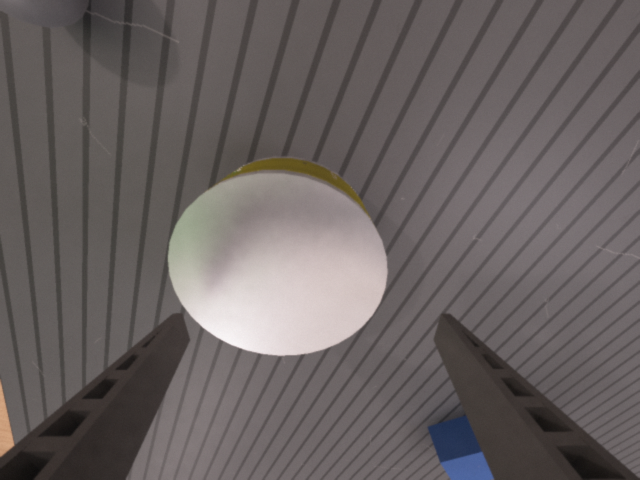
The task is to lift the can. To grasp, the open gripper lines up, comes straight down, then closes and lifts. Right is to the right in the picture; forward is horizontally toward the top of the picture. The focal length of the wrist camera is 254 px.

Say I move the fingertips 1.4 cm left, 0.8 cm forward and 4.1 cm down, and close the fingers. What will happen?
It's held firmly, and lifts cleanly.

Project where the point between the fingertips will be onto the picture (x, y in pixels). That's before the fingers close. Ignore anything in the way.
(285, 254)

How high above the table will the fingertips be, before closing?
0.7 cm
